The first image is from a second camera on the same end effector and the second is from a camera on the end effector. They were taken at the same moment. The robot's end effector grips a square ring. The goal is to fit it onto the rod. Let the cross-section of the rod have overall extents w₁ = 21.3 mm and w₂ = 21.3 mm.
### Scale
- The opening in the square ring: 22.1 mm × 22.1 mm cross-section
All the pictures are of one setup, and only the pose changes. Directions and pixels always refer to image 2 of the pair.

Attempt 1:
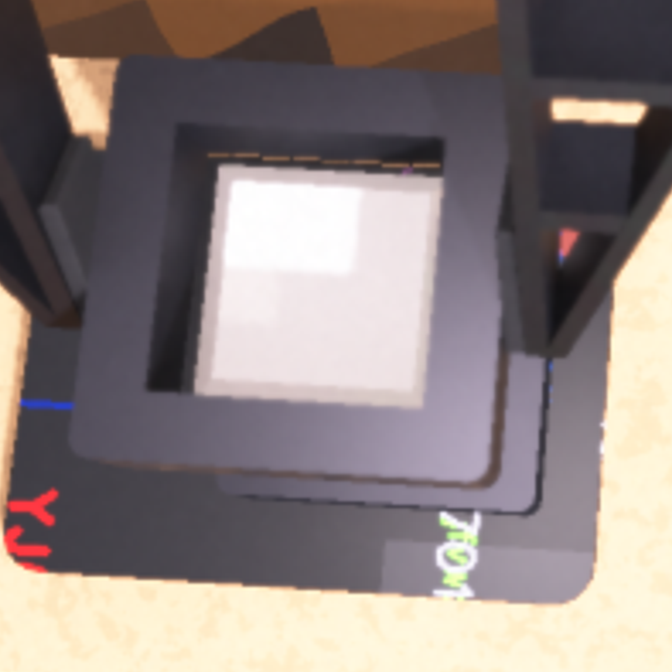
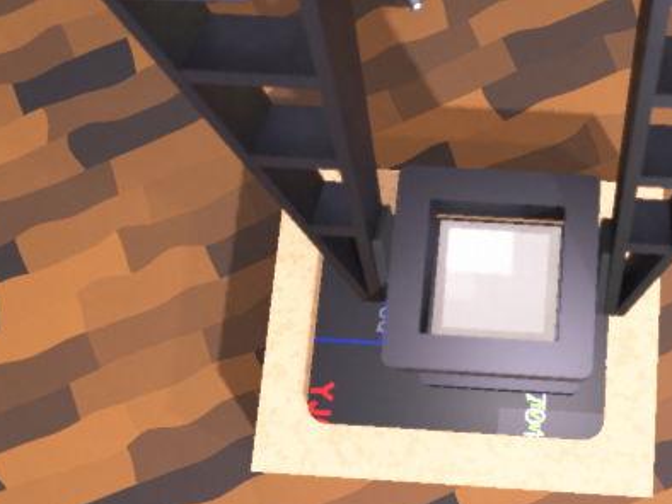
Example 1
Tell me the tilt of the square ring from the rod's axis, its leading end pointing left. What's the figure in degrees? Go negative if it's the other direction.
0

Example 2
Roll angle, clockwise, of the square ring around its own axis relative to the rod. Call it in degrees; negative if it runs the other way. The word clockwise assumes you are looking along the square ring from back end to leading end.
0

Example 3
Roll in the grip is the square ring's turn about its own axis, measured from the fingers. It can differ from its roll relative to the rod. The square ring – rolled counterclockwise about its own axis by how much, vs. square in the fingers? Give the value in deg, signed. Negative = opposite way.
0

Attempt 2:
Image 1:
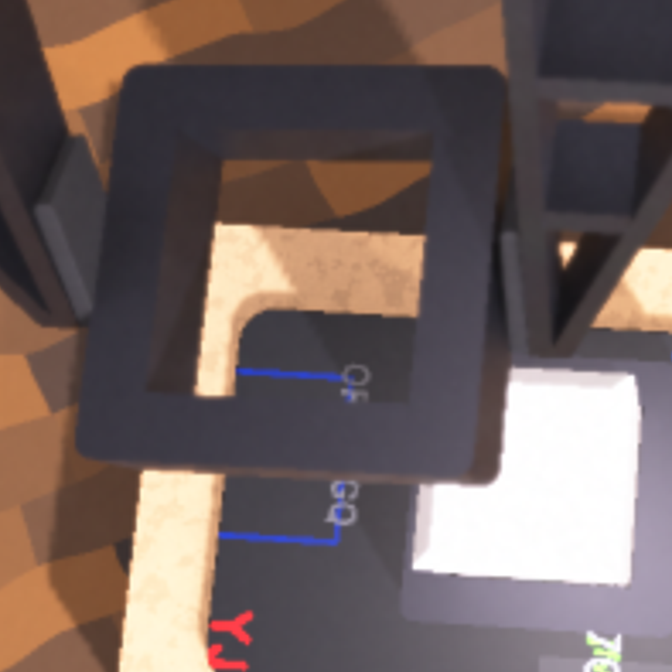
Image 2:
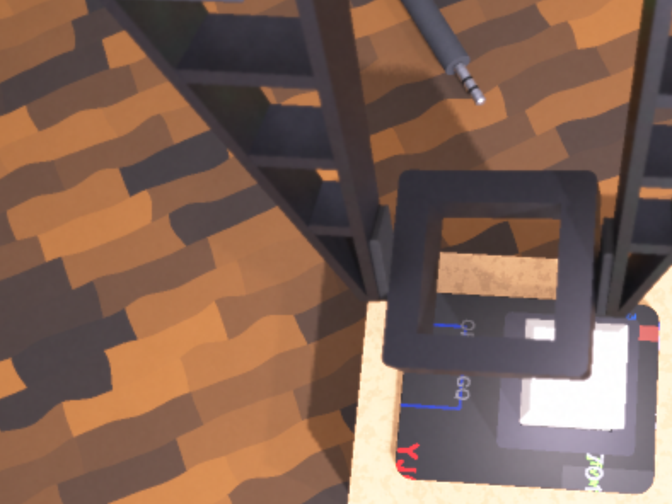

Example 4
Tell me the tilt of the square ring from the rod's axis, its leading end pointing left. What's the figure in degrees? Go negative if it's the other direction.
-9

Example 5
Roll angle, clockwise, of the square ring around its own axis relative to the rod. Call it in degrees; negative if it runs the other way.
0

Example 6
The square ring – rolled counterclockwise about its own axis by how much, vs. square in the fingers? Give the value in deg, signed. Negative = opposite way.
0

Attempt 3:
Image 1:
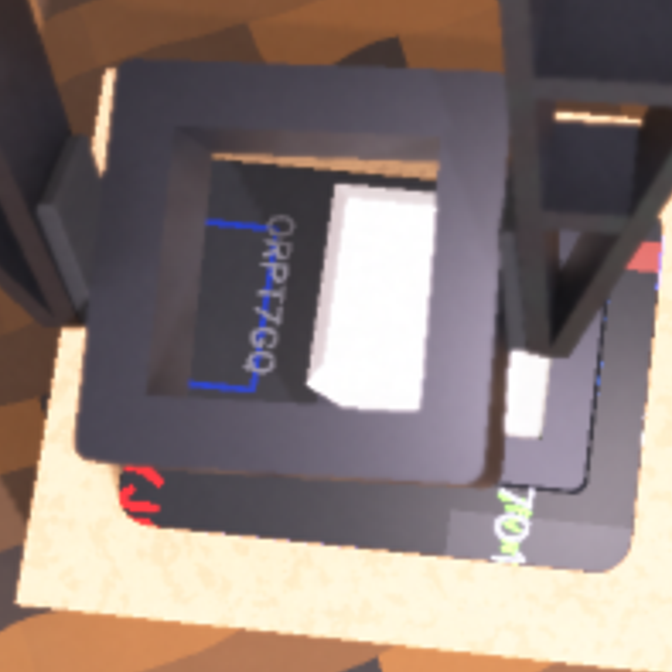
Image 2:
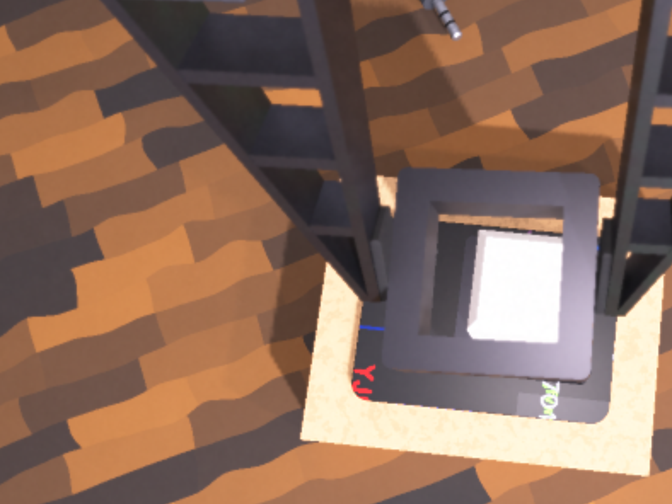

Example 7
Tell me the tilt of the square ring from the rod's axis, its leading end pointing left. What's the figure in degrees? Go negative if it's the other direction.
-4

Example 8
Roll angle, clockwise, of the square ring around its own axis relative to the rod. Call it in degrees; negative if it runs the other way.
-2

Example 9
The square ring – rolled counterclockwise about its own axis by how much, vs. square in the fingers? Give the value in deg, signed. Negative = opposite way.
0

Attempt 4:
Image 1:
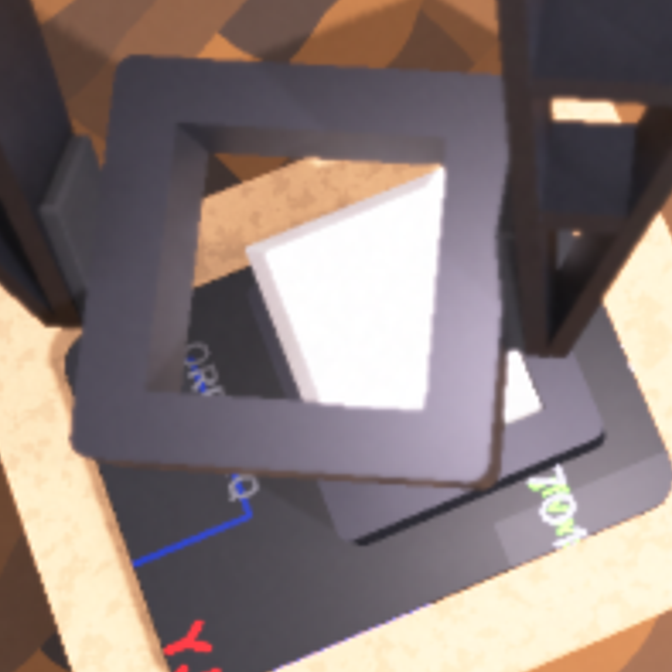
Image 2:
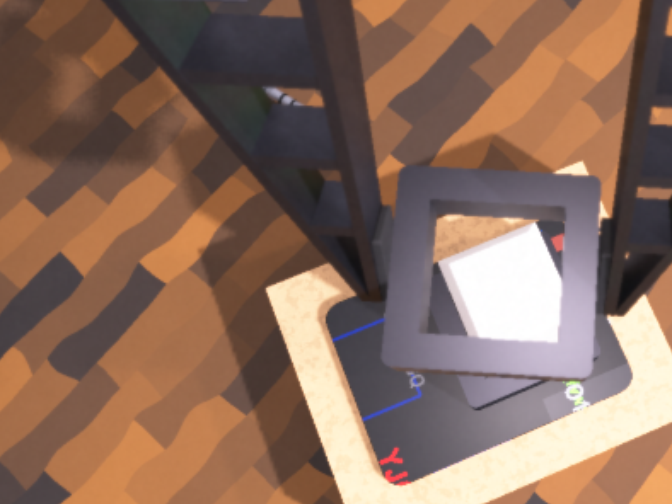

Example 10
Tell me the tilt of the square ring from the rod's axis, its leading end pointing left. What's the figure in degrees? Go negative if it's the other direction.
-1

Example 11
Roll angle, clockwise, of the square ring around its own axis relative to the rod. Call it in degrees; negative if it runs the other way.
27

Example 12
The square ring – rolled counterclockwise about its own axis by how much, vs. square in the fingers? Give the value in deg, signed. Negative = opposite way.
0
